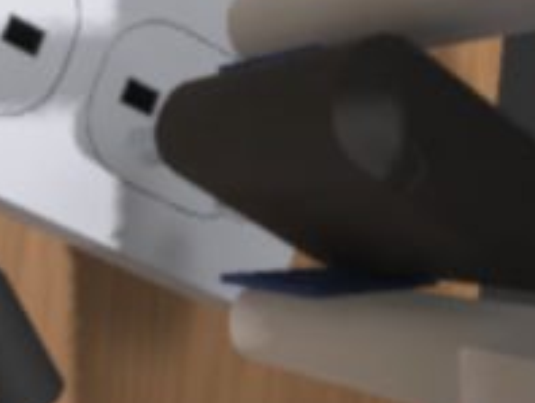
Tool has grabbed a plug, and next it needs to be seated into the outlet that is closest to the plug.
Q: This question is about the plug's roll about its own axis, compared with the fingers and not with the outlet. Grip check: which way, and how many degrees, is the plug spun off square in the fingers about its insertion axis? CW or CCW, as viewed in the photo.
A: CW 29°
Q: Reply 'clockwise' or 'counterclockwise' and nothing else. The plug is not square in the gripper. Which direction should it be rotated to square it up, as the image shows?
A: counterclockwise
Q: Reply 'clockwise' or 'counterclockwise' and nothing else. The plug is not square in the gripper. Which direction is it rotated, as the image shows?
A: clockwise
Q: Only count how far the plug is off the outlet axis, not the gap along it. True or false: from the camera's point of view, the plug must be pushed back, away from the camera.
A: True
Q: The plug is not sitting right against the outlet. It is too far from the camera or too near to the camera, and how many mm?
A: Too near to the camera, by 8.9 mm.
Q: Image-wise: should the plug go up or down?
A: Up
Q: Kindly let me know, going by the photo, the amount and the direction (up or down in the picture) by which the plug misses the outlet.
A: Down, 10.9 mm
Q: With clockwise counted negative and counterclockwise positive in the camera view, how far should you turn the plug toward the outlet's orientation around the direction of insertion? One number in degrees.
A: +5°
